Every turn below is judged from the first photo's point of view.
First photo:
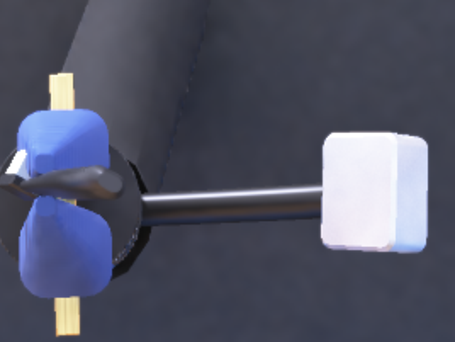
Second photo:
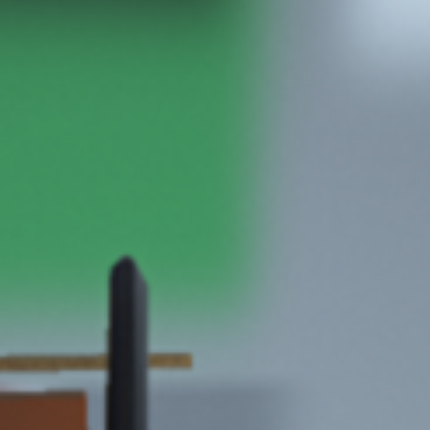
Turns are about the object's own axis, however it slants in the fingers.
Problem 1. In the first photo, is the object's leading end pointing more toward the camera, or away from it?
Toward

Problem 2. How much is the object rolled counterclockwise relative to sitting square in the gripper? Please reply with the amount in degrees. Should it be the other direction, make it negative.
-29

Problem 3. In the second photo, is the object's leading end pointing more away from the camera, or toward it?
Away
